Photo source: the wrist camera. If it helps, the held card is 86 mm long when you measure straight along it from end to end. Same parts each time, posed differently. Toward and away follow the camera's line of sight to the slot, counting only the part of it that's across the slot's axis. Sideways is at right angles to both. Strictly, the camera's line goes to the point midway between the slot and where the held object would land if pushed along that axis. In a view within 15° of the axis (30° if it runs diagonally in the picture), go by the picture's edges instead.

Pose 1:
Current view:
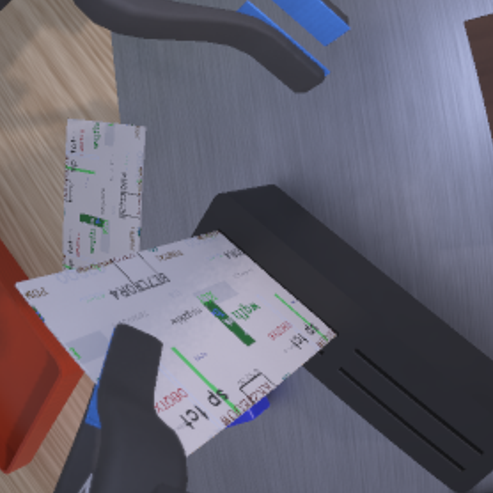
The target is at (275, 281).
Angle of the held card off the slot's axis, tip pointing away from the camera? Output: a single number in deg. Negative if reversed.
0
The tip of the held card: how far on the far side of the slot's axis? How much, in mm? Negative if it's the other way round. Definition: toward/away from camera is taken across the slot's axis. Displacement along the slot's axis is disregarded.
0.0
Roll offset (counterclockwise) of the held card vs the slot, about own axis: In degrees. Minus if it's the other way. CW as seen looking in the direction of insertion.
0
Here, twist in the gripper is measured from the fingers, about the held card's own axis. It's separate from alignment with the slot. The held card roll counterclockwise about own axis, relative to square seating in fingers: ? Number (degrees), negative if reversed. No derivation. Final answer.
0
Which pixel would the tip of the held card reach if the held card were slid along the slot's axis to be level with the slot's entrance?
(275, 281)

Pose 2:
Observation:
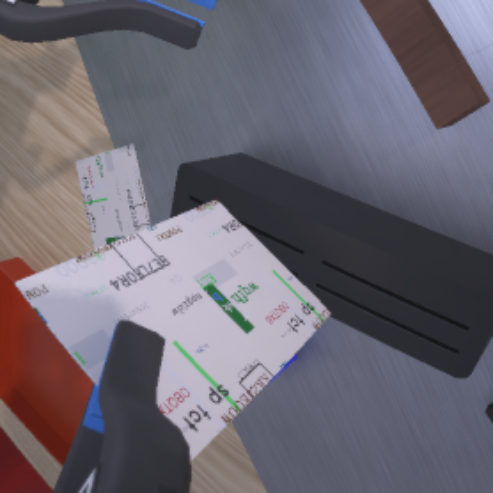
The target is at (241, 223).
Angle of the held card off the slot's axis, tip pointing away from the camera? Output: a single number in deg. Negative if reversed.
+6
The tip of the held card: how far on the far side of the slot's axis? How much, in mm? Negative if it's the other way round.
-18.3
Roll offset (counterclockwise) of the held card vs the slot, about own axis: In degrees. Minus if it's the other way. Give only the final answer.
-25
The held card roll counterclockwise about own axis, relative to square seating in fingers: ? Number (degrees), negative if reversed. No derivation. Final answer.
-7
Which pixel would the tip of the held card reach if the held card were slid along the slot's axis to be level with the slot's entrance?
(294, 245)

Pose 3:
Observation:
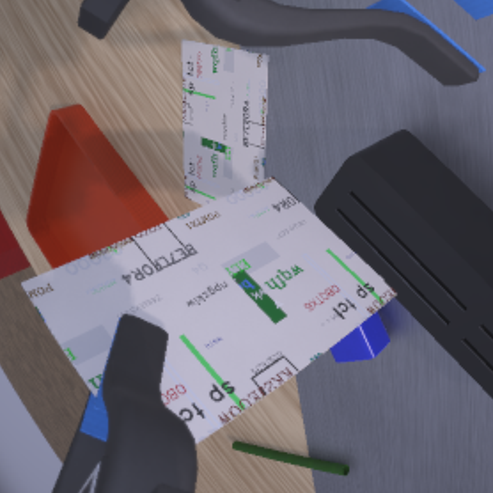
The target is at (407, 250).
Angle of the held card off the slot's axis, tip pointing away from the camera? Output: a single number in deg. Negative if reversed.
-5
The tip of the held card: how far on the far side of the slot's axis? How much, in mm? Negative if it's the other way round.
+2.2
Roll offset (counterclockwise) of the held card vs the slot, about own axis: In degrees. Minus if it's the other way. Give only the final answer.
+7
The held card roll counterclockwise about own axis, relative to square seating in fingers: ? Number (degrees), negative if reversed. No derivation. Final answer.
-2
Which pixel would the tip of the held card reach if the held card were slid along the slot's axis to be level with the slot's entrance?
(367, 208)

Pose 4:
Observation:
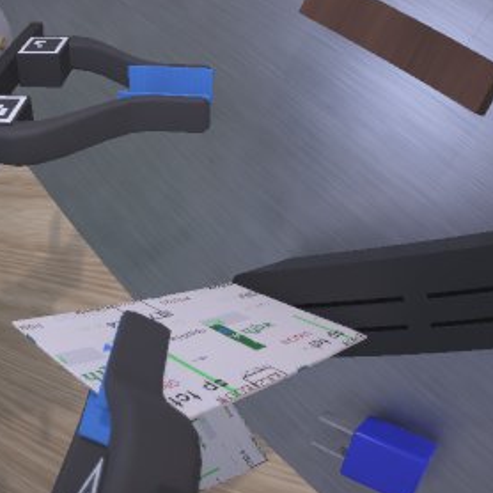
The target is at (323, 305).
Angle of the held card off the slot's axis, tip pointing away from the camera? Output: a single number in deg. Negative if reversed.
-3
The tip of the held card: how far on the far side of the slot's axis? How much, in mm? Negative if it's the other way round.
+8.3
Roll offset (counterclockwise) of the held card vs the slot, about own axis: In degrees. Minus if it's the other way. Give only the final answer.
-21
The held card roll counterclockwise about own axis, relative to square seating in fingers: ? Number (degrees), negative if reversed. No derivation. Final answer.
+25
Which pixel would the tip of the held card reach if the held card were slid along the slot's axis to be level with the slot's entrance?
(299, 306)

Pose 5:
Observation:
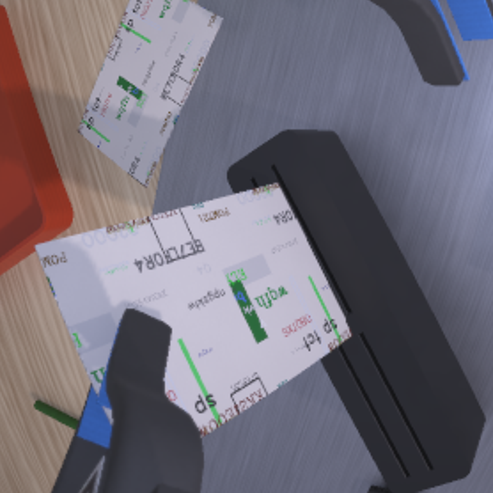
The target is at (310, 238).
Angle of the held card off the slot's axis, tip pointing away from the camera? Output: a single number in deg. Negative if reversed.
-12
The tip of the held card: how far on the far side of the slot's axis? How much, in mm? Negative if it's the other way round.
-0.5
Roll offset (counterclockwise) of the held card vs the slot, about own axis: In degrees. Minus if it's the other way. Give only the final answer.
-1
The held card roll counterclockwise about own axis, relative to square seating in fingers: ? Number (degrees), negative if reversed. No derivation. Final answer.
-26
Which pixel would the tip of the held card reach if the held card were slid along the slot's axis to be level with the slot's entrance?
(320, 256)

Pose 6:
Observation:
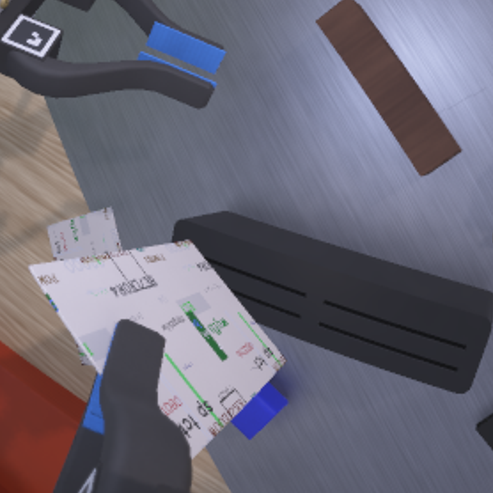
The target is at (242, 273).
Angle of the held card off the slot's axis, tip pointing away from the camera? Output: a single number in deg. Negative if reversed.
+10
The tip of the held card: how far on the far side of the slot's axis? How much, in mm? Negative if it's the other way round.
-8.4
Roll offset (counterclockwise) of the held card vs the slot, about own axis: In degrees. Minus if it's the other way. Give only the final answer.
-34
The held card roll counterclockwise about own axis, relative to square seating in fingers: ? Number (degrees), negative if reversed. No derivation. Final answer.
-13
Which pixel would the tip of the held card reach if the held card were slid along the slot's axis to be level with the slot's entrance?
(268, 284)

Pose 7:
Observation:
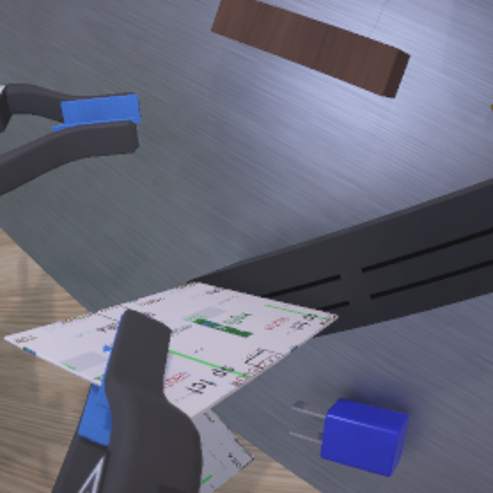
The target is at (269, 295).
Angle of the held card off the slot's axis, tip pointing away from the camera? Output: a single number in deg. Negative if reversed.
+4
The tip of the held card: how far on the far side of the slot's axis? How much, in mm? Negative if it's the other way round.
+0.1
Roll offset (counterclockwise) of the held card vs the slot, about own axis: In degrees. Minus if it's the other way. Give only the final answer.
-26
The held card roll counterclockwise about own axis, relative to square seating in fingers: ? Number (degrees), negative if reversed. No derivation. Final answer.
+30
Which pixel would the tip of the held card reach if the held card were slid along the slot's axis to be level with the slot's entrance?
(269, 296)
